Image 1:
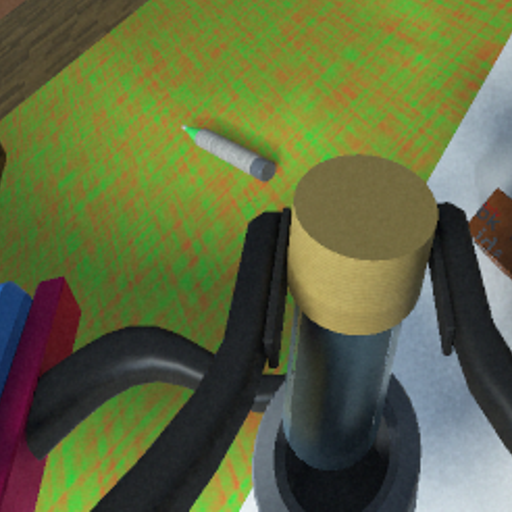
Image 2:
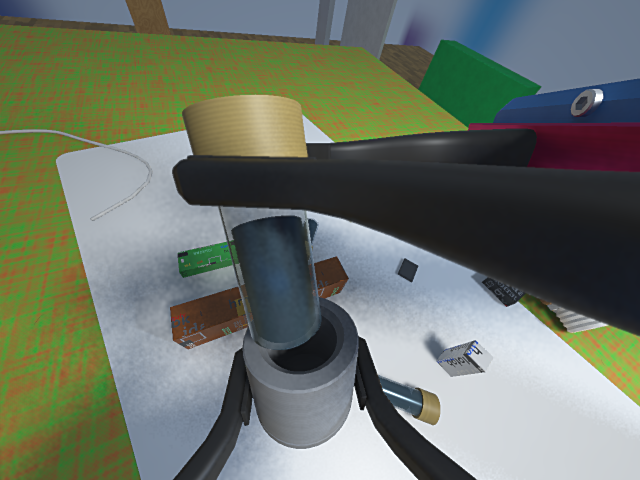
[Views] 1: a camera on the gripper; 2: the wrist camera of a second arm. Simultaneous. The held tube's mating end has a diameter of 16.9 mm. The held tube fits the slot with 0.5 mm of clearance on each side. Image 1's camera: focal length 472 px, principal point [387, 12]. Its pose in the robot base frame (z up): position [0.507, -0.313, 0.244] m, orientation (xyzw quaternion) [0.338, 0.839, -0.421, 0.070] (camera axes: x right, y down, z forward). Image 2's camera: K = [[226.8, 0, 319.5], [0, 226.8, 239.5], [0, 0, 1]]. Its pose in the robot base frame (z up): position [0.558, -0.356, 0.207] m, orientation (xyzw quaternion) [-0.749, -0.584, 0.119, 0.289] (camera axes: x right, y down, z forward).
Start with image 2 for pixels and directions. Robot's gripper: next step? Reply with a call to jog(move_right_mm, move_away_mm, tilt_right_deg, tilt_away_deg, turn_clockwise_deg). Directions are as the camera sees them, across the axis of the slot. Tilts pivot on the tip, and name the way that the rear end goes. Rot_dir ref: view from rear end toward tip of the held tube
jog(3.3, 0.1, 5, -10, 0)
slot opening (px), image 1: [337, 443]
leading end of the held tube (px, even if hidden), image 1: [331, 413]
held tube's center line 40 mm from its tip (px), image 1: [361, 234]
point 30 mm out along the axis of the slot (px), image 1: [330, 348]
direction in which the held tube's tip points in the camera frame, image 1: [-0.15, 0.93, 0.34]
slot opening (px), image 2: [301, 332]
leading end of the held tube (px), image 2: [287, 325]
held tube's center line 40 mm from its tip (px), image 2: [252, 150]
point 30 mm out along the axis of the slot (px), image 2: [295, 222]
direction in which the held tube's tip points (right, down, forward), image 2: [0.12, 0.94, 0.31]
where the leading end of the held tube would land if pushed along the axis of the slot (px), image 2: [288, 334]
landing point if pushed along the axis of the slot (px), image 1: [332, 421]
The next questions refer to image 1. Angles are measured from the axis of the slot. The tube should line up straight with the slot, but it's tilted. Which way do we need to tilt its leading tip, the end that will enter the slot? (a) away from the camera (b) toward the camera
a
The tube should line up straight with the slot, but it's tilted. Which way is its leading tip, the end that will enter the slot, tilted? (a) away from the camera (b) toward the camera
b
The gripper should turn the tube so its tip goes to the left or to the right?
So the tip goes to the right.
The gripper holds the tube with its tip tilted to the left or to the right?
The tip is tilted to the left.
